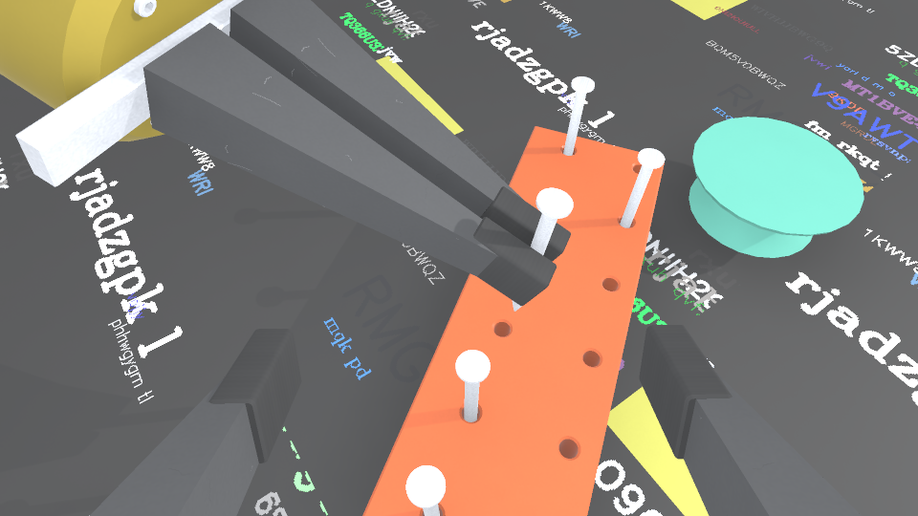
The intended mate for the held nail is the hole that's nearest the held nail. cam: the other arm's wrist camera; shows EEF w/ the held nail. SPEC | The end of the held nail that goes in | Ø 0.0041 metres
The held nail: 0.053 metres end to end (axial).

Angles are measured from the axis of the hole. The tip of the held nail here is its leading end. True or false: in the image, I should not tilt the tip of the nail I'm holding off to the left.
True
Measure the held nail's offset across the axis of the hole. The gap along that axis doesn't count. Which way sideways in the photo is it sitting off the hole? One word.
right
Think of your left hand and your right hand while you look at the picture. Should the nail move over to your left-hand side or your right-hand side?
It should move over to the left-hand side.
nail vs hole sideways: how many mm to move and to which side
3 mm, left
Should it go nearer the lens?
No
